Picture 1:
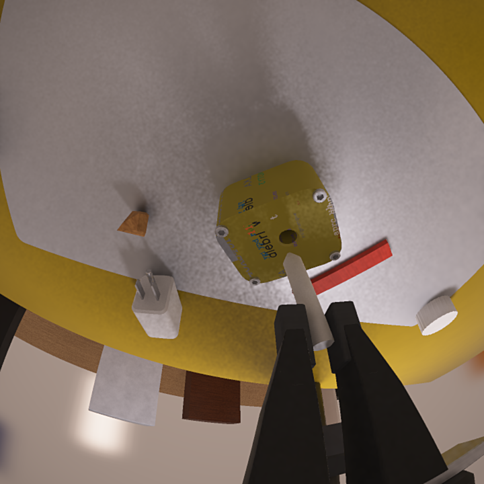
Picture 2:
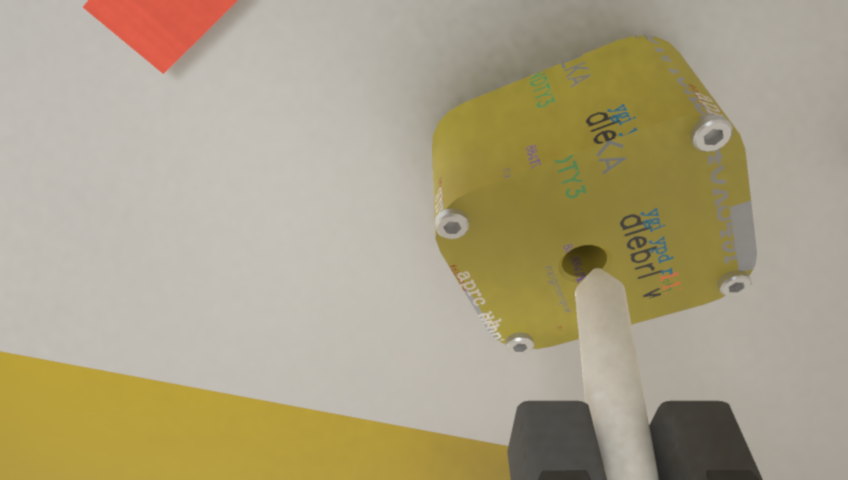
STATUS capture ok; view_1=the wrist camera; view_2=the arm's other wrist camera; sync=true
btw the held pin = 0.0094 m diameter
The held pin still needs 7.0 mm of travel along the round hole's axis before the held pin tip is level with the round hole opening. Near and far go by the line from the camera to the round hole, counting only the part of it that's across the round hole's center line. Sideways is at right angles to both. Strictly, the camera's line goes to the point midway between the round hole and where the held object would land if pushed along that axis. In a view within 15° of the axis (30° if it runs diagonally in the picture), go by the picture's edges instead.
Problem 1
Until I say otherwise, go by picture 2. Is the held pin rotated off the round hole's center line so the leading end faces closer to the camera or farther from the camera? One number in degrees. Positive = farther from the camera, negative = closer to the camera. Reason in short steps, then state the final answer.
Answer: Leading end at (597, 272)
30 mm back along its center line: (614, 401)
If it were straight, that would be at (638, 403)
The difference has a component of 5.1 px closer to the camera
At about 3.3 px/mm, that's 5.1 / 3.3 = 1.5 mm
Its tail end leans asin(1.5 / 30) = 3° that way, so its leading end points farther from the camera
Answer: +3
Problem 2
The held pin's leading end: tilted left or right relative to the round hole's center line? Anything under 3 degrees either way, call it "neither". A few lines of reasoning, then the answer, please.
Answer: Leading end at (597, 272)
30 mm back along its center line: (614, 401)
If it were straight, that would be at (638, 403)
The difference has a component of 22.5 px left
At about 6.31 px/mm, that's 22.5 / 6.31 = 3.6 mm
Its tail end leans asin(3.6 / 30) = 7° that way, so its leading end points right
Answer: Right
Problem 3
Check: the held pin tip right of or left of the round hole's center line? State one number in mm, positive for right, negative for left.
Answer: +1.8
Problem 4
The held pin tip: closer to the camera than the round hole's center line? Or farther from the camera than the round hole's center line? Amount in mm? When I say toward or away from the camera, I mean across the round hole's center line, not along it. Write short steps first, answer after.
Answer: Picture 2: leading end at (597, 272), round hole at (585, 264)
Picture 1: leading end at (289, 254), round hole at (288, 238)
Let g be the gap along the axis, d the offset away from picture 2's camera, and s the offset to the right in picture 2
s ≈ 1.8 mm
In picture 2 it looks 2.2 mm out along the axis: 0.73 g + 0.69 d - 0.01 s = 2.2
In picture 1 it looks 7.9 mm out along the axis: 0.67 g - 0.74 d + 0.06 s = 7.9
Solving: g = 7.0 mm, d = -4.2 mm
Answer: Closer, 4.2 mm
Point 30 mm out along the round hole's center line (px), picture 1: (298, 284)
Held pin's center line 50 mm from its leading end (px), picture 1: (322, 344)
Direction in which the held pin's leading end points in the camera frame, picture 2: [0.12, -0.67, 0.74]
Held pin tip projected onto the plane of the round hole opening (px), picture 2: (589, 248)
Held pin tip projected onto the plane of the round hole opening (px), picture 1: (287, 244)
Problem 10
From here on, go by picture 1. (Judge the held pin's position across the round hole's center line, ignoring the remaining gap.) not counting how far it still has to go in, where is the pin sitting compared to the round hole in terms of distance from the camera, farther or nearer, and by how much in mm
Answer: farther, 4.3 mm
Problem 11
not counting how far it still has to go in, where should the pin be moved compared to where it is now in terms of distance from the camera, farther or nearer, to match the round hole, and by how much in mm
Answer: nearer, 4.3 mm
